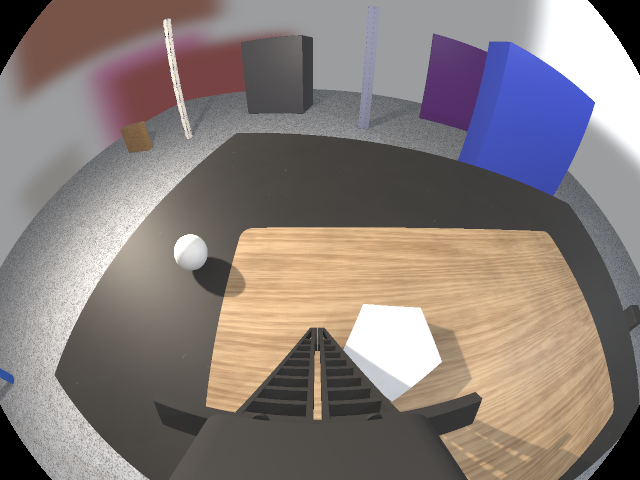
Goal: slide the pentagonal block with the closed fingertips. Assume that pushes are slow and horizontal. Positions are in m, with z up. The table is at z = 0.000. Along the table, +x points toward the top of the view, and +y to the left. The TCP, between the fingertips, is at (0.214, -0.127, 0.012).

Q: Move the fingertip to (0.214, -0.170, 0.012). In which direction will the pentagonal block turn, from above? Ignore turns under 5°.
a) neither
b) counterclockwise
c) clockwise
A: c

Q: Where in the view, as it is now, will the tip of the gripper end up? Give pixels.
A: (374, 329)

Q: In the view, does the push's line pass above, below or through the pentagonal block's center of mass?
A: Above it

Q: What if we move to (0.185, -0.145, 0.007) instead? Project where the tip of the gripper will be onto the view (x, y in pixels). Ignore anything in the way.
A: (342, 368)
